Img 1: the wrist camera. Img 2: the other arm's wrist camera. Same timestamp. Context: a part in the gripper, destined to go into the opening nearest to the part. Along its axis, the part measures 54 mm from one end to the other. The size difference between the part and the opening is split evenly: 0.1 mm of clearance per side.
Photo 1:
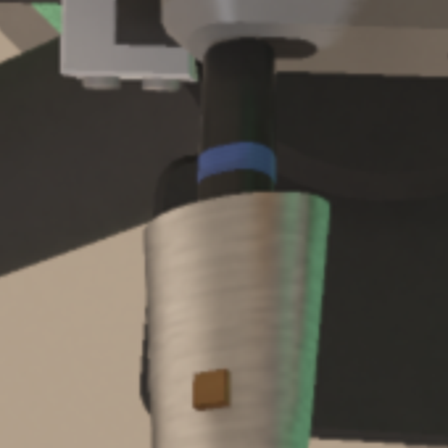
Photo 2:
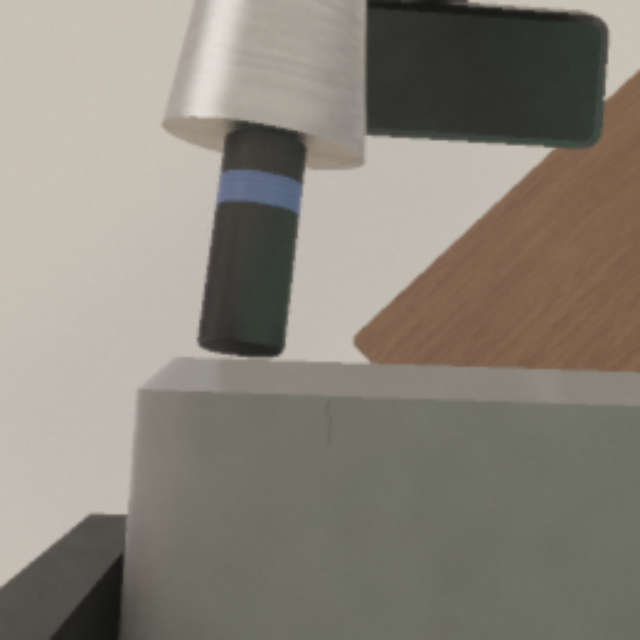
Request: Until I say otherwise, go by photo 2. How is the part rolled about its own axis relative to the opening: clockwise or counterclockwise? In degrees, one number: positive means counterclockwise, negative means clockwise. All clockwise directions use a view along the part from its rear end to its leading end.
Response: 24
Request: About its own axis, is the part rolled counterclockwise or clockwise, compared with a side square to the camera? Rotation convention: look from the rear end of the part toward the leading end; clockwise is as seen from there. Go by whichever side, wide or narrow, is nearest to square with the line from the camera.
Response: counterclockwise
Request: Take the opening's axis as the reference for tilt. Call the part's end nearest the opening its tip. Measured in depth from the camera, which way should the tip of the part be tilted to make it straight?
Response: Away from the camera
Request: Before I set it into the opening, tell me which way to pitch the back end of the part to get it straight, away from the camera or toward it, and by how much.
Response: Toward the camera by 13°
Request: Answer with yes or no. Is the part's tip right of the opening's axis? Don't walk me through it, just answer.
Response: no
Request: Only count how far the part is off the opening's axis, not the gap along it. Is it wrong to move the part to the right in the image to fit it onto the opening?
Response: No
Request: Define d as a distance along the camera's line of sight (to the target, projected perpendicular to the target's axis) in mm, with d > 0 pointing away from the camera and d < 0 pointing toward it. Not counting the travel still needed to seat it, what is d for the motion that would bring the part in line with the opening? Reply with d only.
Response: -0.9
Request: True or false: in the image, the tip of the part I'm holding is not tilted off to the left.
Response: False
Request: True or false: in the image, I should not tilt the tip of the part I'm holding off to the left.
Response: True
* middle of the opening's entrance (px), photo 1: [279, 48]
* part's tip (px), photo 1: [239, 54]
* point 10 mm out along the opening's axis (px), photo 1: [276, 161]
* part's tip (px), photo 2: [240, 349]
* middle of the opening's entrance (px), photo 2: [286, 361]
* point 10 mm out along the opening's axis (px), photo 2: [295, 222]
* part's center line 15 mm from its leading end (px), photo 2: [264, 157]
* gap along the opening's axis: 0.7 mm
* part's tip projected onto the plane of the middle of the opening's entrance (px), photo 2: [239, 359]
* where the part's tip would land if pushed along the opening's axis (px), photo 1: [239, 46]
